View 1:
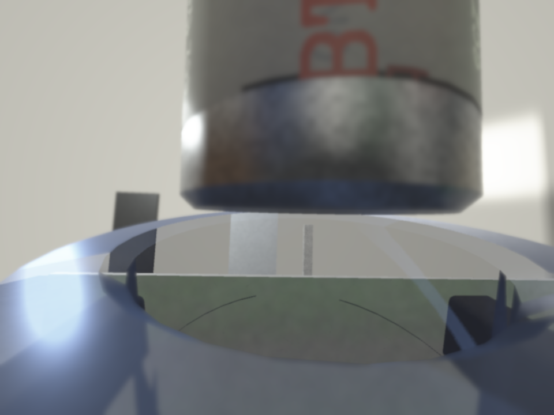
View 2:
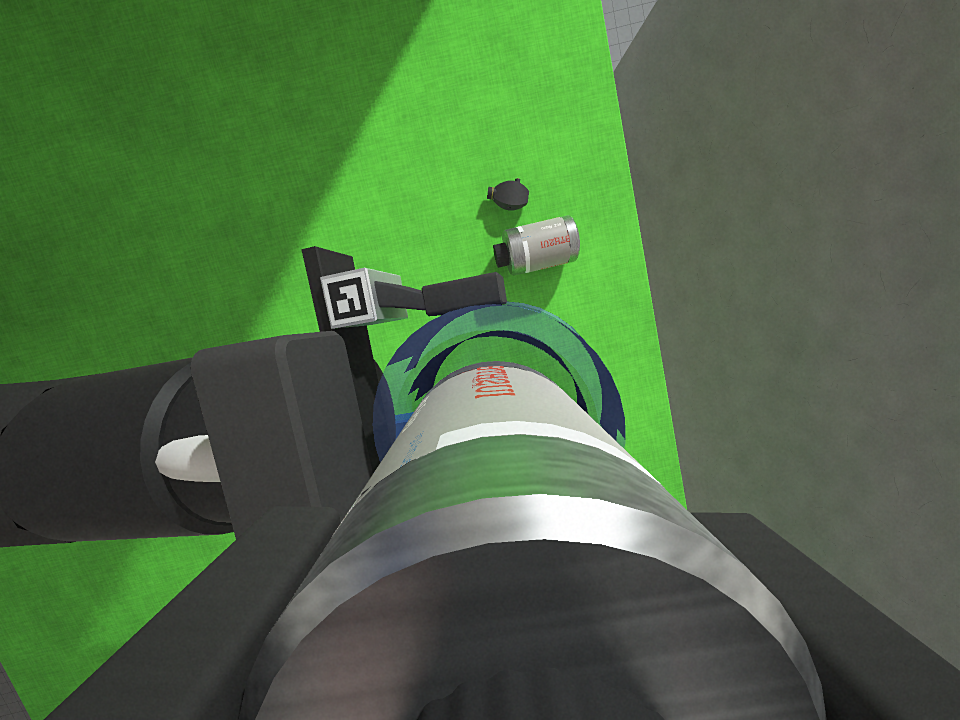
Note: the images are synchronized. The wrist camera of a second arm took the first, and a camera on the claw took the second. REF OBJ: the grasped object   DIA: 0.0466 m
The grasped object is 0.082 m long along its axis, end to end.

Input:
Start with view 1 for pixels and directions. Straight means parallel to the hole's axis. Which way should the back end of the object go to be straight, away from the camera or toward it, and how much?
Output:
Toward the camera, 9 degrees.
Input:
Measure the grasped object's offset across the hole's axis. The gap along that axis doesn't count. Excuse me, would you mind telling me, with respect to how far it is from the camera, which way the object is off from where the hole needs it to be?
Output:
Too far from the camera
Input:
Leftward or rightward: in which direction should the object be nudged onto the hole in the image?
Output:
Leftward
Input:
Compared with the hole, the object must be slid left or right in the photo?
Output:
Left
